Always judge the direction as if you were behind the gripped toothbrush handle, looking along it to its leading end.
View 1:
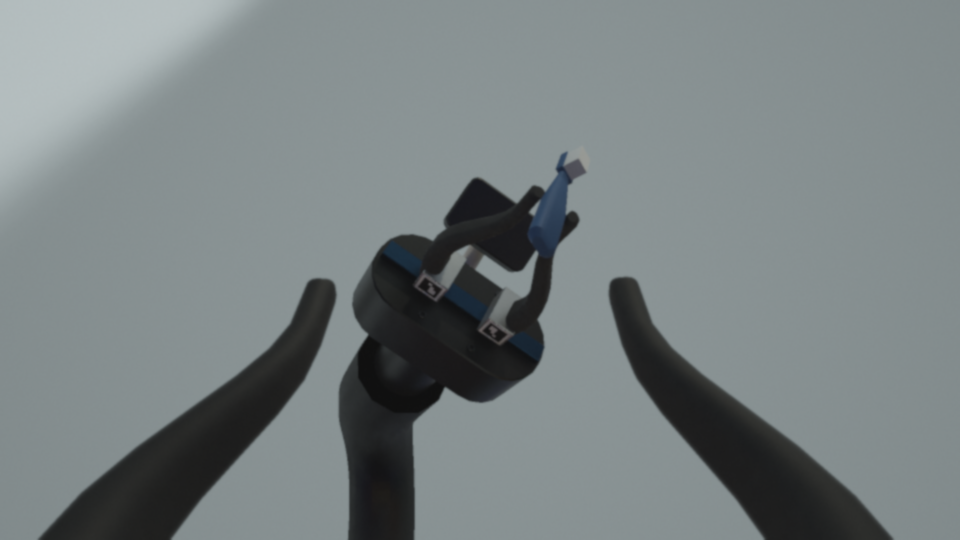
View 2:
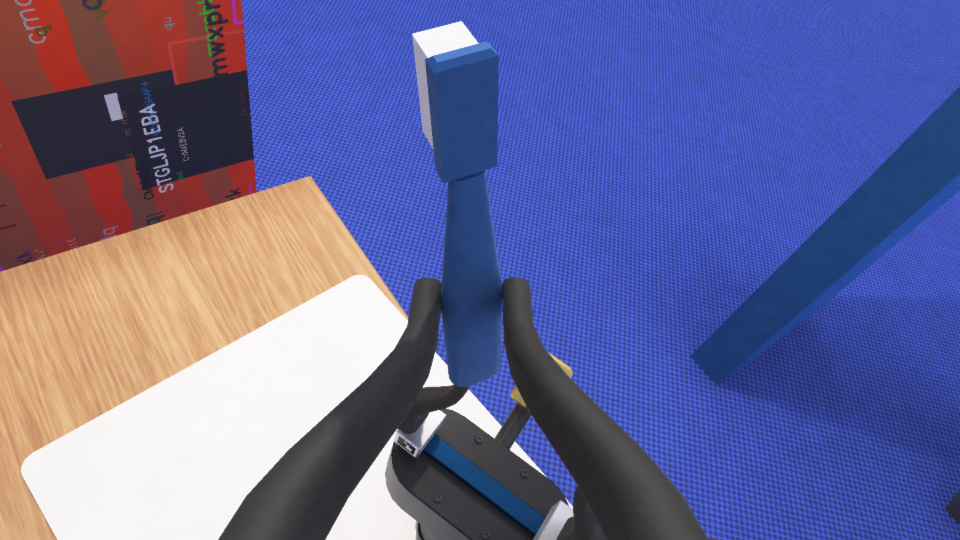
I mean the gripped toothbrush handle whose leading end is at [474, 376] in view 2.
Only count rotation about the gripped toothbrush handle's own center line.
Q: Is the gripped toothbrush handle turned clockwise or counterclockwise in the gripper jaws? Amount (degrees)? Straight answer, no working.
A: counterclockwise, 24 degrees
